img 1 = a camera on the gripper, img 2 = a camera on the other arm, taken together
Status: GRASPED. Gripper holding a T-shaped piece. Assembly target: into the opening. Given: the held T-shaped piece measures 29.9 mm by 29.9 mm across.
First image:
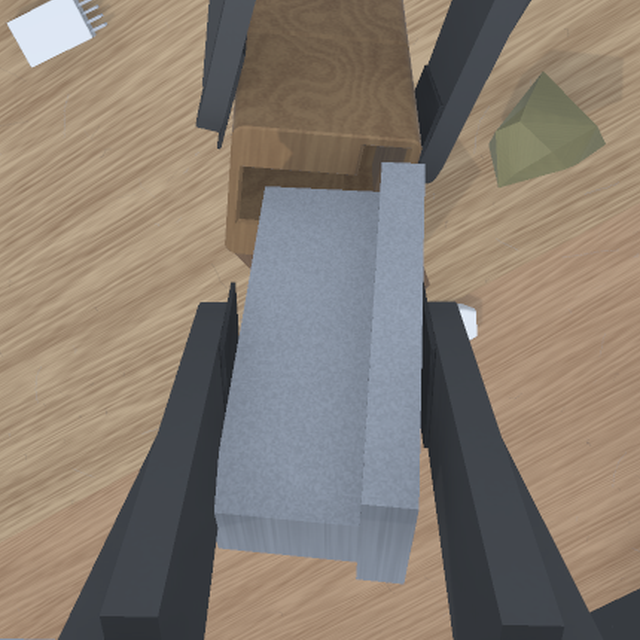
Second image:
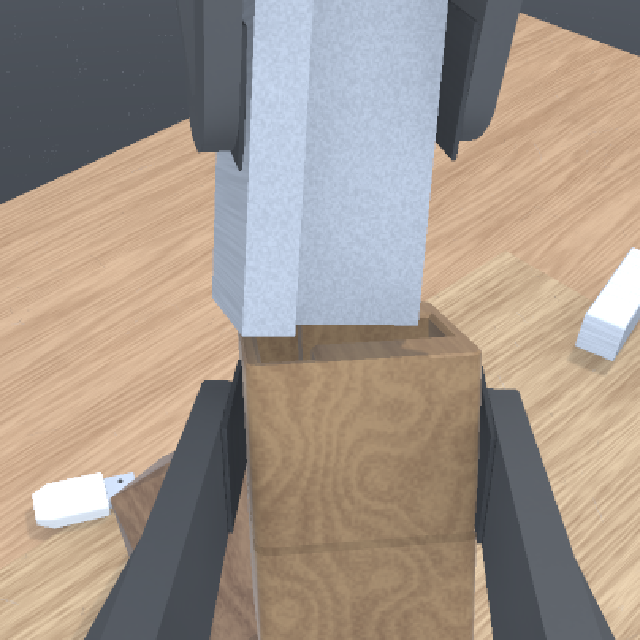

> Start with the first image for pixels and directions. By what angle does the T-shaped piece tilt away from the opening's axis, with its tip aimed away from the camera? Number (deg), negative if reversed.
-1

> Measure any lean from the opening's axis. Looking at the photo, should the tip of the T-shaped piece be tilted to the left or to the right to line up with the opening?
To the left.

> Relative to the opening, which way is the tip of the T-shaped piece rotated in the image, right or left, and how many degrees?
Right, 6 degrees

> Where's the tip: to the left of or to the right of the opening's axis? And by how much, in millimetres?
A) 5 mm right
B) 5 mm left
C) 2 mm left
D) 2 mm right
A

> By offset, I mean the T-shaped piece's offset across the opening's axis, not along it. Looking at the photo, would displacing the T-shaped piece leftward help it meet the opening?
Yes

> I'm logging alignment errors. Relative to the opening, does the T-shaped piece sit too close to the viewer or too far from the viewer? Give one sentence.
It sits too far from the viewer.

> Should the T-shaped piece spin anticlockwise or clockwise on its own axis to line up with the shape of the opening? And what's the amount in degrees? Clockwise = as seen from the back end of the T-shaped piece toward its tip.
Clockwise, 8°

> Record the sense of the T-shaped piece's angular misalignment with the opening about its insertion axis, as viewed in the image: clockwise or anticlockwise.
anticlockwise
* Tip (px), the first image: [342, 215]
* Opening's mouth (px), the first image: [316, 202]
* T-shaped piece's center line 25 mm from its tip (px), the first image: [332, 317]
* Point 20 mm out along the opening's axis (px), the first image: [317, 279]
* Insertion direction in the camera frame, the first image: [0.03, -0.78, 0.62]
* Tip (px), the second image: [316, 315]
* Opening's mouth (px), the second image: [348, 329]
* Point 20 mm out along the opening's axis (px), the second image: [345, 206]
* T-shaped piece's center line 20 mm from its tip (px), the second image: [323, 190]
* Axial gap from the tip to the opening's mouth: 3 mm
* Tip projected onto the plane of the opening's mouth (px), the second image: [316, 330]
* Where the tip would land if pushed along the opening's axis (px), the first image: [341, 206]

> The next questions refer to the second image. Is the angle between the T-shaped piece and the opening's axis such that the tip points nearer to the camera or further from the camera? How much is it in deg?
Nearer, 2°

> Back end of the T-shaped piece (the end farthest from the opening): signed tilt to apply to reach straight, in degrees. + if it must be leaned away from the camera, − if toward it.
-2°
